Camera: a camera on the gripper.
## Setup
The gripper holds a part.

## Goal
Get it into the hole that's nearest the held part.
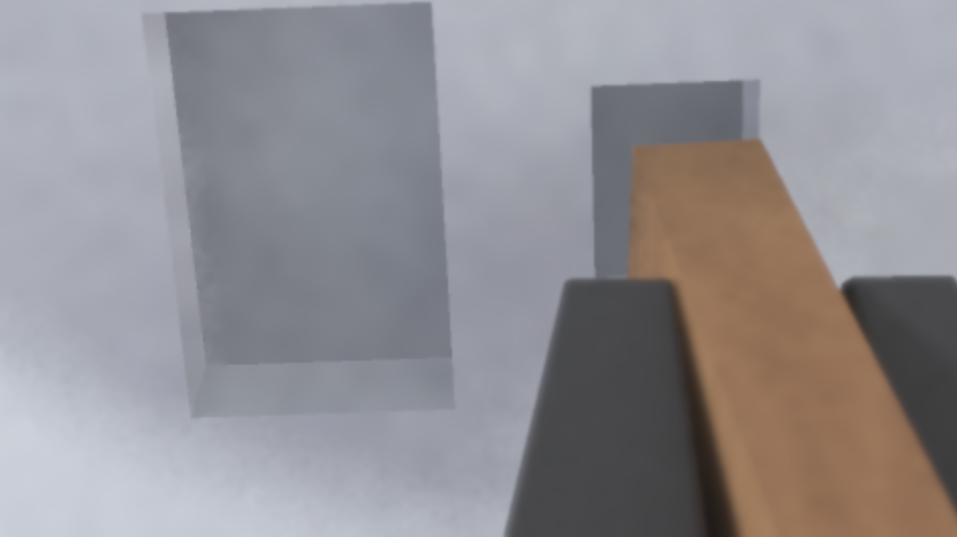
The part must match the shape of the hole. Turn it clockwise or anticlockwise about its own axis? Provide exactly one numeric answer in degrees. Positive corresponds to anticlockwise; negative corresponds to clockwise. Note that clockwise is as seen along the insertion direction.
2

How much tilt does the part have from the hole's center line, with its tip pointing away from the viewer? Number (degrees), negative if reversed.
-7

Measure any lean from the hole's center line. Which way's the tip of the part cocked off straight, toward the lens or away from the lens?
Toward

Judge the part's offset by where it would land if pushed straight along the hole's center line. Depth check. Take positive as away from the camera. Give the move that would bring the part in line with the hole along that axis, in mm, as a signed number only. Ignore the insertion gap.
+1.0

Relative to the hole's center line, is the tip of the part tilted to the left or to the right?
Left

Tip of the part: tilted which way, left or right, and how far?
4° to the left

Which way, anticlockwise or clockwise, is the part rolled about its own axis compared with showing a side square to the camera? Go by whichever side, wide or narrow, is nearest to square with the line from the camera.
Clockwise
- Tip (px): [689, 241]
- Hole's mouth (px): [675, 206]
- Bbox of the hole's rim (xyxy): [590, 79, 760, 326]
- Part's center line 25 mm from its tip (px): [785, 486]
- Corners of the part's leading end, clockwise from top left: [632, 143], [759, 135], [743, 333], [623, 341]
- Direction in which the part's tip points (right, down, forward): [-0.09, -0.41, 0.91]
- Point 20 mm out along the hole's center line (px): [712, 348]
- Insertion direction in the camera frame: [0.01, -0.32, 0.95]
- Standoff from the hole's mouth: 7.5 mm
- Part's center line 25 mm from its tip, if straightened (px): [746, 453]
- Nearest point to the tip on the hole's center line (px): [688, 254]
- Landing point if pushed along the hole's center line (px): [677, 193]
